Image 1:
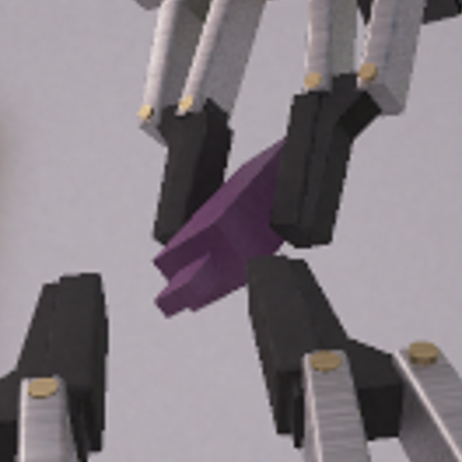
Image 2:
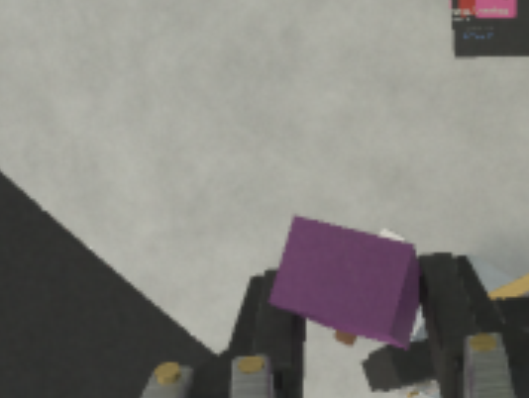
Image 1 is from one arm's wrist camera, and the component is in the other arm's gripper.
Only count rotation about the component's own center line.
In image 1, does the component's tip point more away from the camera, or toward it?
Toward
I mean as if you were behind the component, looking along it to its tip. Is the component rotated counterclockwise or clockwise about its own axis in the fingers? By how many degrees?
Clockwise, 21 degrees
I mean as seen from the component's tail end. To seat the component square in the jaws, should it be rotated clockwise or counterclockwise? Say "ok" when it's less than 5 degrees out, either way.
Counterclockwise
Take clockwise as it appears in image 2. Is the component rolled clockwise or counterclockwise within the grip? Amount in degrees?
Clockwise, 21 degrees
